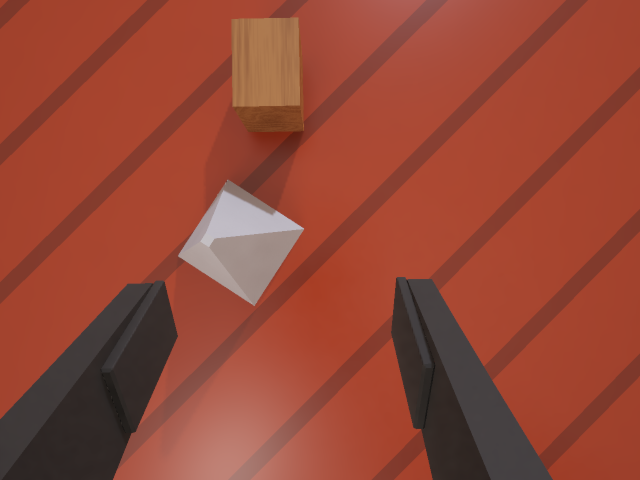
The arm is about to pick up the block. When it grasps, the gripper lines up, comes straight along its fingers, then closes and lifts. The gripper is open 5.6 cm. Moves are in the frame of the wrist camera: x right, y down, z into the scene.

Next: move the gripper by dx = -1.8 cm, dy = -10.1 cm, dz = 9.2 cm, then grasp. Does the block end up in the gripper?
Yes.
